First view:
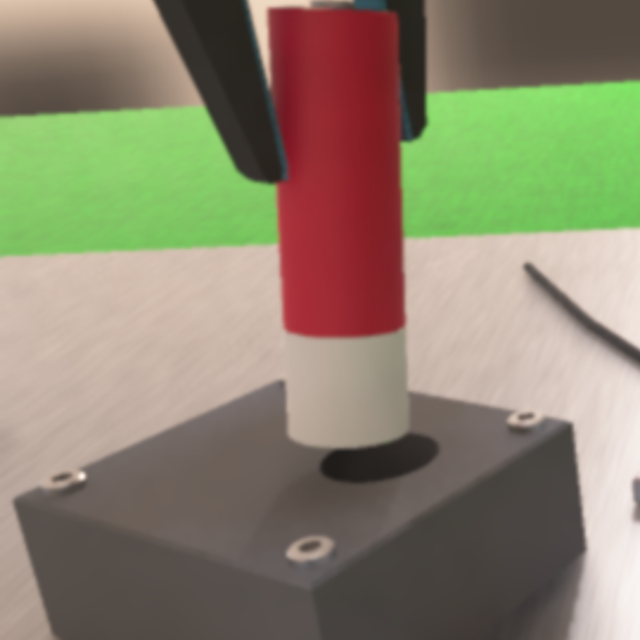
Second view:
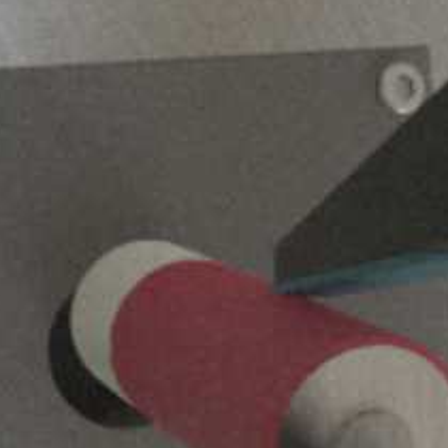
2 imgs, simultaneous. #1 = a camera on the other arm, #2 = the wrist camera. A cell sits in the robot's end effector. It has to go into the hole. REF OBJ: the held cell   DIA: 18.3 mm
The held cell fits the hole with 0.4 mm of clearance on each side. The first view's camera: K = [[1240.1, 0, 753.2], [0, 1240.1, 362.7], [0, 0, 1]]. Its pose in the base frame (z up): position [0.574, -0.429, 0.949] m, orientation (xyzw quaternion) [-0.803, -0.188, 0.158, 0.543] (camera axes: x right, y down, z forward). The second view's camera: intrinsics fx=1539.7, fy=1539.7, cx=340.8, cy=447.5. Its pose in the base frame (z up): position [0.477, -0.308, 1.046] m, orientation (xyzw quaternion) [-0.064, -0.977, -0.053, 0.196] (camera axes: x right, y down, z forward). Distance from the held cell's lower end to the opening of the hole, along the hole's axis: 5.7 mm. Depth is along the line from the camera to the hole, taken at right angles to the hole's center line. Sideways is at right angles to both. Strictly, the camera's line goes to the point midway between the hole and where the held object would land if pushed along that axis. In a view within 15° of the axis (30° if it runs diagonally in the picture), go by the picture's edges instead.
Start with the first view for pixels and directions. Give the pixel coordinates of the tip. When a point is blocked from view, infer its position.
[349, 432]
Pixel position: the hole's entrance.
[380, 456]
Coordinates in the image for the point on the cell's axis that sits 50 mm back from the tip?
[337, 113]
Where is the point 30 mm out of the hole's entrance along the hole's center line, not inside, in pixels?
[349, 281]
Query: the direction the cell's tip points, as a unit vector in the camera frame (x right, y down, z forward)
[-0.04, 0.97, 0.23]
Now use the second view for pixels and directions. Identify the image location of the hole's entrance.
[125, 351]
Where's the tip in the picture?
[147, 318]
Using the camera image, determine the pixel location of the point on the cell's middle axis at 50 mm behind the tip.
[303, 407]
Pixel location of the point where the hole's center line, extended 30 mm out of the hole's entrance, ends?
[201, 357]
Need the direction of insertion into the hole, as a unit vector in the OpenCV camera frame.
[-0.39, -0.08, 0.92]
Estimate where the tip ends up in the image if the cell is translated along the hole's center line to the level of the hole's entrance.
[134, 317]
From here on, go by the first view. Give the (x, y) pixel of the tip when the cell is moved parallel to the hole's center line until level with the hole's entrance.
[355, 464]
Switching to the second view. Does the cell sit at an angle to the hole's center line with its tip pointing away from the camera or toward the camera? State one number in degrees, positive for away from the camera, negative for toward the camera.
-1
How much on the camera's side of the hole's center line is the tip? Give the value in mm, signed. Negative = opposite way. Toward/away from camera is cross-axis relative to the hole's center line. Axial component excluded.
-0.9
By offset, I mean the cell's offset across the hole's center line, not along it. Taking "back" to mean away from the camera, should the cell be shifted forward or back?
forward
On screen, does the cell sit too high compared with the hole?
Yes
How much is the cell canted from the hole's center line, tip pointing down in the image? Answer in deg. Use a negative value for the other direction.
-9
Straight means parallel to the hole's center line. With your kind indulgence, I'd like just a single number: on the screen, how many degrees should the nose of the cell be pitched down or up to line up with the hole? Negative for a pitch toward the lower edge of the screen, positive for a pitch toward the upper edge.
-9°
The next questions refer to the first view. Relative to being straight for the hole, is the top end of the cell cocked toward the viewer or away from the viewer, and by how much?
Away from the viewer, 5°
